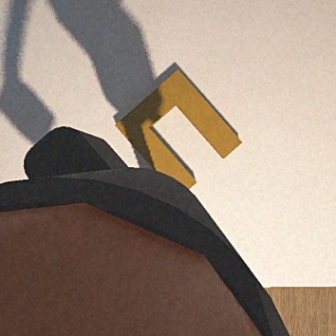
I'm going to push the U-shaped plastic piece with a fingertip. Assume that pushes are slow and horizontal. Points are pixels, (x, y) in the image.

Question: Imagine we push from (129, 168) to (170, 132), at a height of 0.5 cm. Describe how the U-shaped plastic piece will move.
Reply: It slides along with almost no turn.
